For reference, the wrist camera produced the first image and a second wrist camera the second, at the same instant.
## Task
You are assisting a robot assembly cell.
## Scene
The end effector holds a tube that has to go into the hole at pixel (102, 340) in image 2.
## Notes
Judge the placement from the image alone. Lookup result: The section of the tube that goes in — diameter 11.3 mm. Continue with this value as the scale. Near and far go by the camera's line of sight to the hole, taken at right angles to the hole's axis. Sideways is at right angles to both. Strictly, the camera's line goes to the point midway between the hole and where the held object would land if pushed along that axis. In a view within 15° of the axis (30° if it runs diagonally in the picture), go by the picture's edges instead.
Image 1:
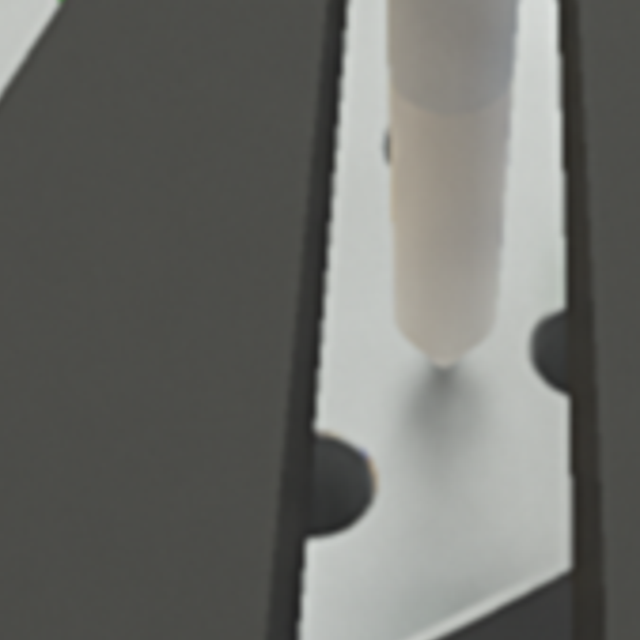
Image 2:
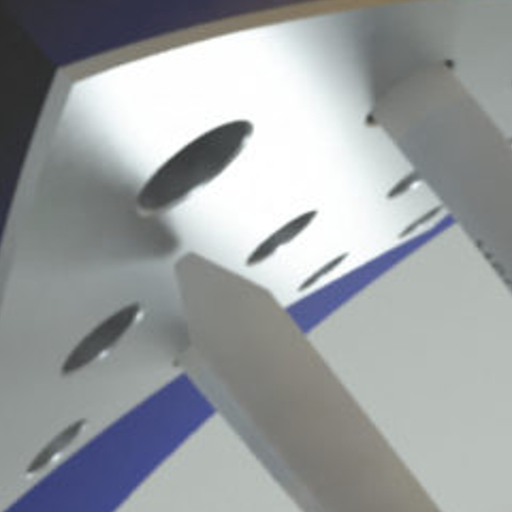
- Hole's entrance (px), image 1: (588, 348)
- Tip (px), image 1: (444, 356)
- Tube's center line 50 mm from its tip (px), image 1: (451, 80)
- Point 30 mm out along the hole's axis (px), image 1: (607, 199)
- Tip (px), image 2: (183, 259)
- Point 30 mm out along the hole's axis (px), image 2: (241, 505)
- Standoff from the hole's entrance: 0.001 m
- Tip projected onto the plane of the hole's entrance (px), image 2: (178, 252)
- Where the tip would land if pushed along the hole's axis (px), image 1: (444, 361)
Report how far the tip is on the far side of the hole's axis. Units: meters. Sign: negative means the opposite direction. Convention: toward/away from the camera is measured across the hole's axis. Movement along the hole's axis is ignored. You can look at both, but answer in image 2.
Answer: -0.009
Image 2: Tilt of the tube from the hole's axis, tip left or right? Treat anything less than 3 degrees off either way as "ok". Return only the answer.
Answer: ok
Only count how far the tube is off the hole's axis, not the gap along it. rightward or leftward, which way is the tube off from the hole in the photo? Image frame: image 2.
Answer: rightward
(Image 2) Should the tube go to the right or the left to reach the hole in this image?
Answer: The left
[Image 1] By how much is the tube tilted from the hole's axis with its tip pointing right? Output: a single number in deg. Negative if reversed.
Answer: -1
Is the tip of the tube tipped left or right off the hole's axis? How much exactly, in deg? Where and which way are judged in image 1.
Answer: Left, 1 degree
